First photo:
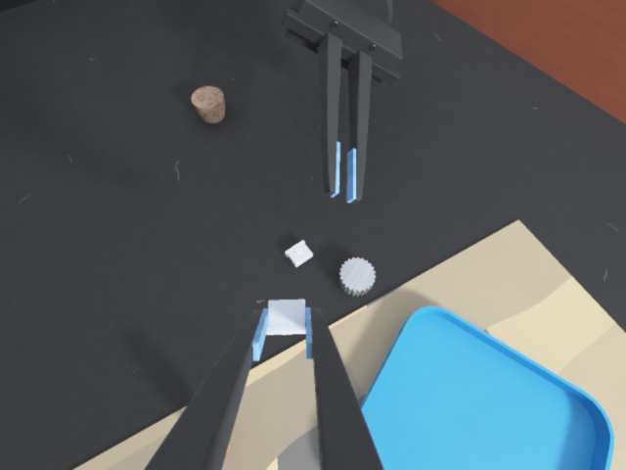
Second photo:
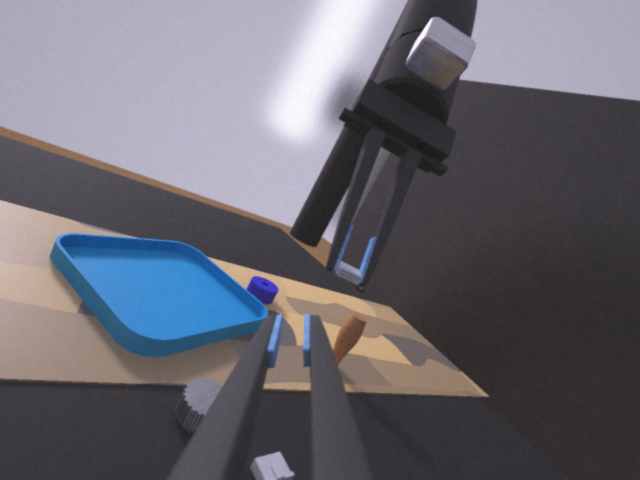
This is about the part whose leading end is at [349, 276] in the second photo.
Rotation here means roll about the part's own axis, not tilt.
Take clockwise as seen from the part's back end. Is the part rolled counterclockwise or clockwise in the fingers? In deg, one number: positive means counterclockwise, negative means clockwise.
0
